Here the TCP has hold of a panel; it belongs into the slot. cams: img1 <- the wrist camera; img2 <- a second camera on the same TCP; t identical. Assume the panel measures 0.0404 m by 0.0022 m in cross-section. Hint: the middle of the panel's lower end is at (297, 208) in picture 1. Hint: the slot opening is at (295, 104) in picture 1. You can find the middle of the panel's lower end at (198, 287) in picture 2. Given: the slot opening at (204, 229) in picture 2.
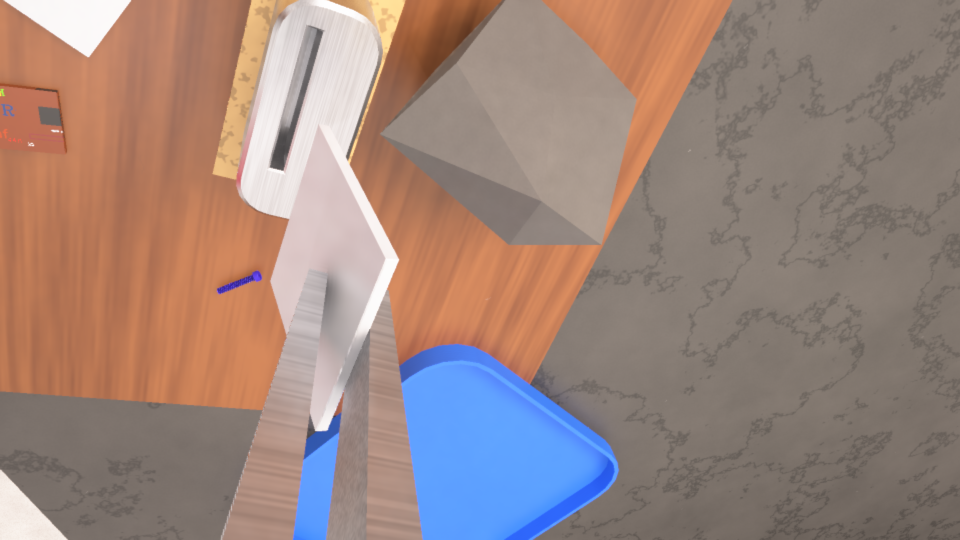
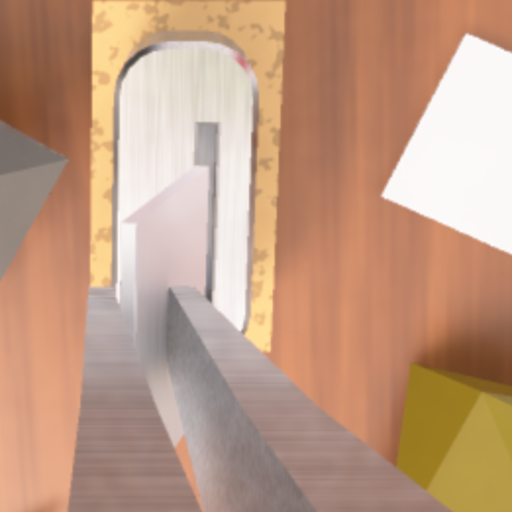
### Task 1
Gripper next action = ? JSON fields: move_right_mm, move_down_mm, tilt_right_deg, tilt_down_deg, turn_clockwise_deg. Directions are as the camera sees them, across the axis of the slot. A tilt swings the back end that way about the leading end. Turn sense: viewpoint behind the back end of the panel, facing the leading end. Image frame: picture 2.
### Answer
{"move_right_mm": 1.5, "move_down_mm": 1.9, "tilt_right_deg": 13, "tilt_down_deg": 0, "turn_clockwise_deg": 0}
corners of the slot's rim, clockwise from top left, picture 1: (308, 27), (323, 32), (283, 172), (269, 168)
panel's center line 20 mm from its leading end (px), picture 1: (320, 266)
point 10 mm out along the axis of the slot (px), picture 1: (294, 119)
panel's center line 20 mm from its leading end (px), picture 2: (169, 321)
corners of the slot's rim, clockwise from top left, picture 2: (197, 124), (217, 125), (211, 330), (191, 329)
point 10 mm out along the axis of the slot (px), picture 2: (205, 241)
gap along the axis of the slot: 50.4 mm
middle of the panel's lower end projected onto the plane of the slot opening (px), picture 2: (197, 219)
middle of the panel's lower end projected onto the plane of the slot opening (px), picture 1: (298, 112)
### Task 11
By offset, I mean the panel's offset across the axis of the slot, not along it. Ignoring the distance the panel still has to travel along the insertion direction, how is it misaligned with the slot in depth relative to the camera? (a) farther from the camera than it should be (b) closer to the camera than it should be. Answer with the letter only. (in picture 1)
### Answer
a
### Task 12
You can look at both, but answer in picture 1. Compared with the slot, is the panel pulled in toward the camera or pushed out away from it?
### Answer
Pushed out
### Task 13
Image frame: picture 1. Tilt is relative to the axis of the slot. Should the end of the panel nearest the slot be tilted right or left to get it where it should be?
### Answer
right
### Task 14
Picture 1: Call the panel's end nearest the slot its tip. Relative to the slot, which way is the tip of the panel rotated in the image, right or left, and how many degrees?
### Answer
Left, 13 degrees
